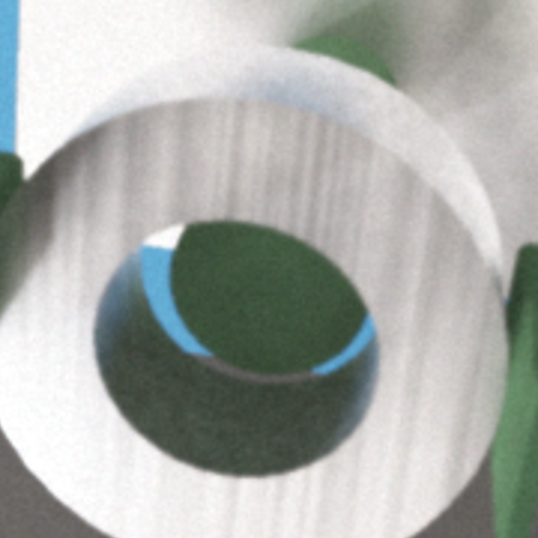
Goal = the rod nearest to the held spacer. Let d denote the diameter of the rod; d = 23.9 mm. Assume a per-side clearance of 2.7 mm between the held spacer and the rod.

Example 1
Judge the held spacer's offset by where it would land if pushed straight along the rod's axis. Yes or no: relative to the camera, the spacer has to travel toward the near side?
No
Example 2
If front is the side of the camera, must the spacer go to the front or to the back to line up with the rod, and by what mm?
To the back, 2 mm.
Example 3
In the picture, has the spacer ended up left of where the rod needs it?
Yes
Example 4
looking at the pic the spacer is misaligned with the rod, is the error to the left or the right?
to the left
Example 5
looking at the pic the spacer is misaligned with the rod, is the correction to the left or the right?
to the right
